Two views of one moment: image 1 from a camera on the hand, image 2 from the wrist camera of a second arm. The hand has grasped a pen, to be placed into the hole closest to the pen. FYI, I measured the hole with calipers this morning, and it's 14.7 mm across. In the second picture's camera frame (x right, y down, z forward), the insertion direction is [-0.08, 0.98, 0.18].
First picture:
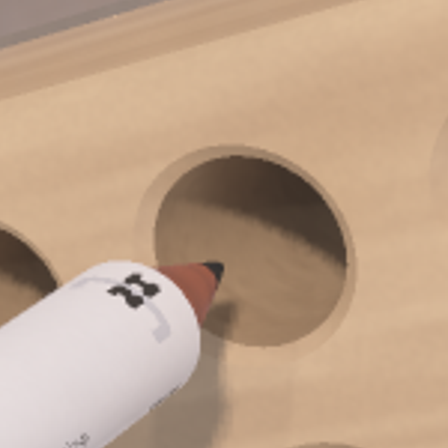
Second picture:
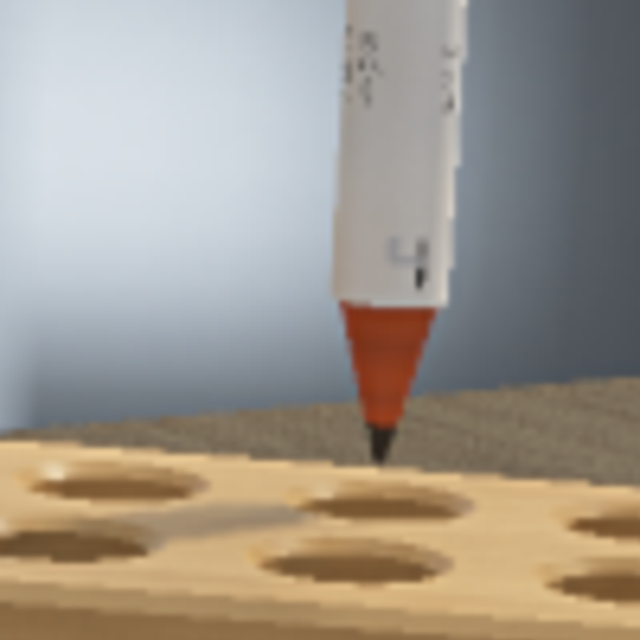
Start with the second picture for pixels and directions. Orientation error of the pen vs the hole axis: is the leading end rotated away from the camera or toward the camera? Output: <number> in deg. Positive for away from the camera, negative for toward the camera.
0
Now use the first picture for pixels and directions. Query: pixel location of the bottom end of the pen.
(217, 268)
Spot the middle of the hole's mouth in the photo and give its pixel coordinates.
(241, 256)
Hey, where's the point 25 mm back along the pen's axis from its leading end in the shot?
(59, 381)
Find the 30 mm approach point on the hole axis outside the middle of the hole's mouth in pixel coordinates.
(53, 390)
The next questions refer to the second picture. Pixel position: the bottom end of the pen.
(379, 462)
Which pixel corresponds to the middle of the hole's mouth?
(379, 501)
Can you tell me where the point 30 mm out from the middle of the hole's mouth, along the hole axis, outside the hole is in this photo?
(399, 160)
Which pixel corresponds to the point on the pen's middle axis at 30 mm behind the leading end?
(399, 119)
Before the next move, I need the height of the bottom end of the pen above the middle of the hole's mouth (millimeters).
3.5 mm
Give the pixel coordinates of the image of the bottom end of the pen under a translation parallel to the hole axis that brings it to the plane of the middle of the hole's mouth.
(377, 500)
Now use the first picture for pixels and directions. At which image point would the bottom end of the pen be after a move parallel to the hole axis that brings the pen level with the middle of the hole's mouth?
(237, 254)
